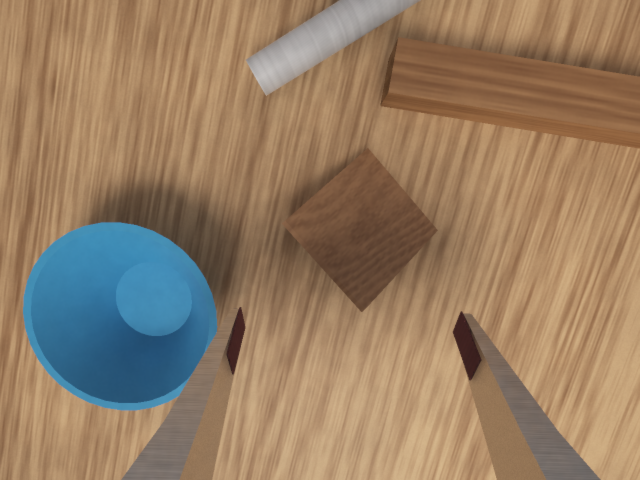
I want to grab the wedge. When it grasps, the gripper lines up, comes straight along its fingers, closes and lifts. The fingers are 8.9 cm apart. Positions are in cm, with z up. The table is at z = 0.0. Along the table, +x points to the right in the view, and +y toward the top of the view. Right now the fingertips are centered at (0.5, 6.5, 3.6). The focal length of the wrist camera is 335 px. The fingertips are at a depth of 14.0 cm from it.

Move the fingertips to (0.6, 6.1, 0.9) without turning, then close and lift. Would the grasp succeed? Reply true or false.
false

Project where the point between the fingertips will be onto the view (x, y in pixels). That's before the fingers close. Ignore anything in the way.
(348, 308)

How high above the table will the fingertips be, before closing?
0.9 cm
